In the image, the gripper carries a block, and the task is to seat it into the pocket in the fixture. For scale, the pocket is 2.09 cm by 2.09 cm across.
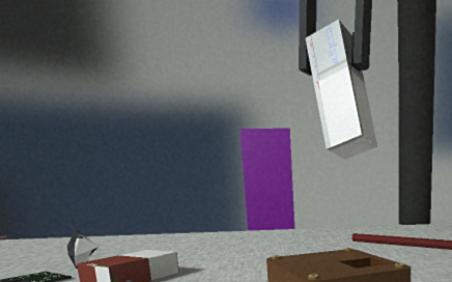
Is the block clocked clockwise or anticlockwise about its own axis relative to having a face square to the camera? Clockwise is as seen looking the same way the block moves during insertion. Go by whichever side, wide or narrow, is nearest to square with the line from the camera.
Clockwise
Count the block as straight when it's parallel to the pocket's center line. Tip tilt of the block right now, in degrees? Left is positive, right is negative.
-10°
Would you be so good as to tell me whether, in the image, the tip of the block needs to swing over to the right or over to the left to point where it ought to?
It needs to swing 10° over to the left.
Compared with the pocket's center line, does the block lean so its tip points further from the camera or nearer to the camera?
Nearer
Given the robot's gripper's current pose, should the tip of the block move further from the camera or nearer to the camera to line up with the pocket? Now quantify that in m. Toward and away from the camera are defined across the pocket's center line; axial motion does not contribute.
Hard to tell from this view: probably between 0.0100 m nearer and 0.0020 m further. I'd look again from closer, or from another side.
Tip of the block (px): (352, 148)
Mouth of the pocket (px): (363, 262)
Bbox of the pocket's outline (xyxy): [338, 257, 390, 268]
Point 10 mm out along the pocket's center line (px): (363, 244)
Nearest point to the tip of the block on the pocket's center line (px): (362, 147)
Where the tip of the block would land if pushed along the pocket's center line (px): (354, 262)
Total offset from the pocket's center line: 0.0051 m
